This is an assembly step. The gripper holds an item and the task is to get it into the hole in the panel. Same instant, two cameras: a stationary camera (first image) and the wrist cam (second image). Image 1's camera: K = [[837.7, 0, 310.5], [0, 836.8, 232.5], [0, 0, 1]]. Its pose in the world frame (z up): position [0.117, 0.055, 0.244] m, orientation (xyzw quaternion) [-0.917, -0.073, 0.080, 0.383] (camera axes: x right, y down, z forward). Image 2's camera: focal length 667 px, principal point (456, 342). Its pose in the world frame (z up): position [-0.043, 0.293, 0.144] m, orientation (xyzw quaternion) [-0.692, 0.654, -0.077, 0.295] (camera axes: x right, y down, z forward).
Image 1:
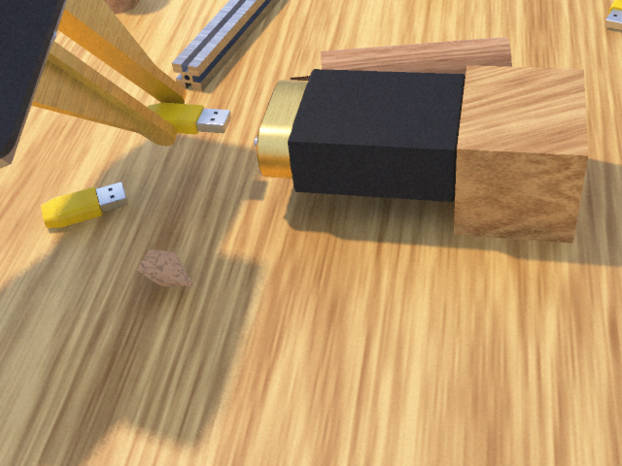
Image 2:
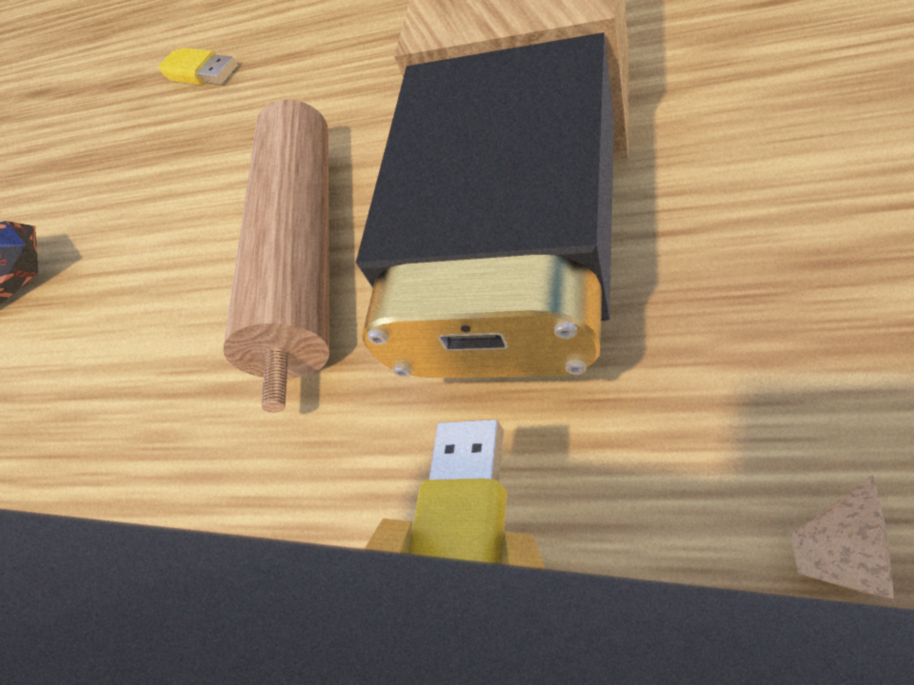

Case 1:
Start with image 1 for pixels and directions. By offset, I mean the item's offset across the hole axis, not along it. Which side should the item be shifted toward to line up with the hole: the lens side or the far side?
the far side

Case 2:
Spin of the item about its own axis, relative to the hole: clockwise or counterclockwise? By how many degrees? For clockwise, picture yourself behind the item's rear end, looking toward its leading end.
5 degrees counterclockwise

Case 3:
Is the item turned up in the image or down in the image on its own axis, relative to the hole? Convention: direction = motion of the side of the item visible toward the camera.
up

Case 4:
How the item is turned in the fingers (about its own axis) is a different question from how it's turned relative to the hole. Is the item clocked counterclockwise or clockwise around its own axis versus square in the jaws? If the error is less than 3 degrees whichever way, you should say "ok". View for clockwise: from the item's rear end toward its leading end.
counterclockwise

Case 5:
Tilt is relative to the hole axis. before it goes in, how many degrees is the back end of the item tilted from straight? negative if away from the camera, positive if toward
+3°

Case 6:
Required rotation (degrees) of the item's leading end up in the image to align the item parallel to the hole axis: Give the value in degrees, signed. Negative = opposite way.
1

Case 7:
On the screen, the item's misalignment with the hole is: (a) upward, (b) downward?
(b) downward

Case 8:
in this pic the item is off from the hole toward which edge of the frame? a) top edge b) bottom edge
b

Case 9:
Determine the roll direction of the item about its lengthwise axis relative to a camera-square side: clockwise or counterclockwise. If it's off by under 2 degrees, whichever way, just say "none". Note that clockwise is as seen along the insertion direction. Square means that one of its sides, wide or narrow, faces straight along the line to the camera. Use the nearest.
clockwise
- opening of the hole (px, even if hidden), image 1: (270, 121)
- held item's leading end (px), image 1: (227, 121)
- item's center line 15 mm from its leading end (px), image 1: (193, 119)
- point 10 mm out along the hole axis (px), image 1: (248, 120)
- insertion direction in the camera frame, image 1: [0.98, 0.07, -0.20]
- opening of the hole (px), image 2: (472, 341)
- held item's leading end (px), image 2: (470, 425)
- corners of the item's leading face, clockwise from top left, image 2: (437, 422), (497, 418), (504, 429), (445, 432)
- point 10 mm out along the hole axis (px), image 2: (466, 385)
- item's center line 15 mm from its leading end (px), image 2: (461, 502)
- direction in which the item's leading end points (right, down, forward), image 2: [0.12, -0.84, 0.54]
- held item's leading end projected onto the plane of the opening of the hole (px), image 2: (481, 341)
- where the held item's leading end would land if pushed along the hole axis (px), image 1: (269, 123)
